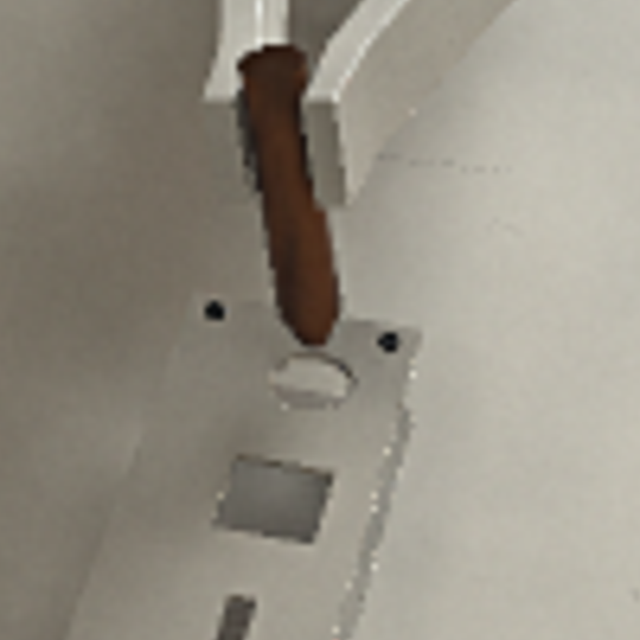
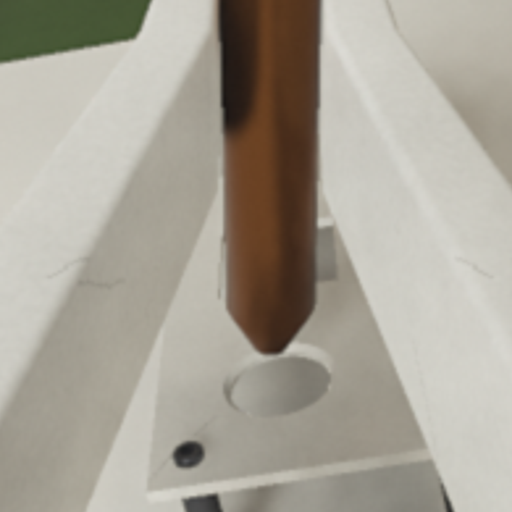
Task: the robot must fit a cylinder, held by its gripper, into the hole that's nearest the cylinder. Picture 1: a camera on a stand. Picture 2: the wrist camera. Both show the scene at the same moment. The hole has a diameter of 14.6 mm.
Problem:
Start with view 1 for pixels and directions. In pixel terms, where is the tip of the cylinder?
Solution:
[315, 341]
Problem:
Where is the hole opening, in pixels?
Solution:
[311, 381]
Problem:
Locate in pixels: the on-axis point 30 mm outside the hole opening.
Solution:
[317, 264]
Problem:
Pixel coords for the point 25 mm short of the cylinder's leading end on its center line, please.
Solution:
[298, 232]
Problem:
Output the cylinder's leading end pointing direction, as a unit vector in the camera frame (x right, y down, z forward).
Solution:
[0.17, 0.77, 0.62]
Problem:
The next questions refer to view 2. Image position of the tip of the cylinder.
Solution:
[270, 344]
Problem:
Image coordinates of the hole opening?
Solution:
[279, 378]
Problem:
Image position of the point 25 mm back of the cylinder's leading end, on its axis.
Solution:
[270, 195]
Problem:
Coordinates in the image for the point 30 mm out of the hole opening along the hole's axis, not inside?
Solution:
[237, 197]
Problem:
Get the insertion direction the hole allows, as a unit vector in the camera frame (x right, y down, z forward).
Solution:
[0.19, 0.90, 0.39]
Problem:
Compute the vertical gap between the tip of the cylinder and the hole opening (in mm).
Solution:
8
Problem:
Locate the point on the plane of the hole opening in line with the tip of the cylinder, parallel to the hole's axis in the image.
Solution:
[281, 390]
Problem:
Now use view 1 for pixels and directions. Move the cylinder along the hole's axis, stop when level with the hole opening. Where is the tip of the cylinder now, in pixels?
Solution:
[313, 371]
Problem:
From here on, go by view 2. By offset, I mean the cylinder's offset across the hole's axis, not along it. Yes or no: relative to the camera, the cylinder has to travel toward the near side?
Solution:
No
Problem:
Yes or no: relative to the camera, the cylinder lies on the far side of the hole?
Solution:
No
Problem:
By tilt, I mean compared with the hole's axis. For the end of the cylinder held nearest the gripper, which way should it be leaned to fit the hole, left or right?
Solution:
left
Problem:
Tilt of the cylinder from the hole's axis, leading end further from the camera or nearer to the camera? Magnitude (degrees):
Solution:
7 degrees further
